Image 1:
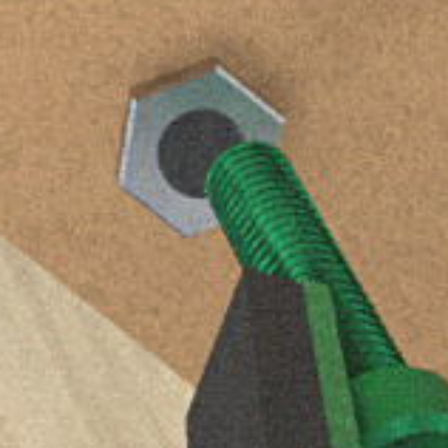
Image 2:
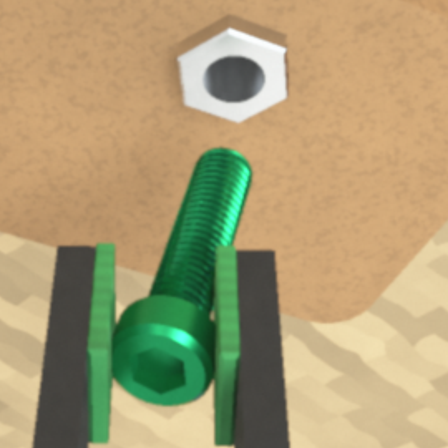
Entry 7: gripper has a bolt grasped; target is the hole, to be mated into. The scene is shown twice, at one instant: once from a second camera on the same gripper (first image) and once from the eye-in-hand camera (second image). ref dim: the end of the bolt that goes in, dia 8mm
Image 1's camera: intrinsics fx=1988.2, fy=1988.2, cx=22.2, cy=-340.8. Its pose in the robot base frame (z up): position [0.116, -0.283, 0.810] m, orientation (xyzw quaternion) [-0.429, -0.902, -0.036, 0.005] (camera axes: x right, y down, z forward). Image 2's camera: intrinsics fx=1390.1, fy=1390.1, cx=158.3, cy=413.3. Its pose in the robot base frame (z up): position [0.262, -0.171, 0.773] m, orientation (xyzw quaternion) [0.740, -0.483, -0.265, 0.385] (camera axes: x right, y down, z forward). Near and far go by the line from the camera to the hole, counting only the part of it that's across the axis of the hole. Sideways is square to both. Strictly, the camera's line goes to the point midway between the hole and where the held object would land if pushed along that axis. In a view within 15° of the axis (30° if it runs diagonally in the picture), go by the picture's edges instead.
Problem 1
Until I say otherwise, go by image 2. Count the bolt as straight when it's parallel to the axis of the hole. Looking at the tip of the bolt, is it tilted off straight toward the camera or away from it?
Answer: Away
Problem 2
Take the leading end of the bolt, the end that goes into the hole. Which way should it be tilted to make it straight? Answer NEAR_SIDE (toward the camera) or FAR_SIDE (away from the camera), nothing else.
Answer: NEAR_SIDE
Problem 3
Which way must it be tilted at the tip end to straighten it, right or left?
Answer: left
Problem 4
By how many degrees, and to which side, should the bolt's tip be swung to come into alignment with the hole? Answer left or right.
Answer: 11 degrees, left
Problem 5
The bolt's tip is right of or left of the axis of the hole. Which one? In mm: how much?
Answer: 1.4 mm left
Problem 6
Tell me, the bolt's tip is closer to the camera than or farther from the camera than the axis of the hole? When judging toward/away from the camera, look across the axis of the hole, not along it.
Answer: Farther
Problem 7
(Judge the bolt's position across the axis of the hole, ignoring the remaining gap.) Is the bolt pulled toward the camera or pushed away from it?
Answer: pushed
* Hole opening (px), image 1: (202, 154)
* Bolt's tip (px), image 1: (248, 179)
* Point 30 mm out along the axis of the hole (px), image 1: (252, 272)
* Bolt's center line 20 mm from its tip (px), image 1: (322, 320)
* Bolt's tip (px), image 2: (224, 171)
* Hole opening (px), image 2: (234, 79)
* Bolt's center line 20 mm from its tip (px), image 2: (193, 263)
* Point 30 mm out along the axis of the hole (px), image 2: (236, 247)
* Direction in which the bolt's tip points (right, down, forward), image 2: [0.22, -0.68, 0.70]
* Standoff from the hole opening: 14.4 mm
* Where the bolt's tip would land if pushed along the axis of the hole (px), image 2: (223, 94)
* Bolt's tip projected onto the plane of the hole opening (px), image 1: (224, 129)
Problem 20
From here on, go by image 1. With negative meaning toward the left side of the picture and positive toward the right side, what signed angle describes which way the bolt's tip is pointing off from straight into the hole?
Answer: -2°
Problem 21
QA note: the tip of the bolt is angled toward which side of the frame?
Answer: Left
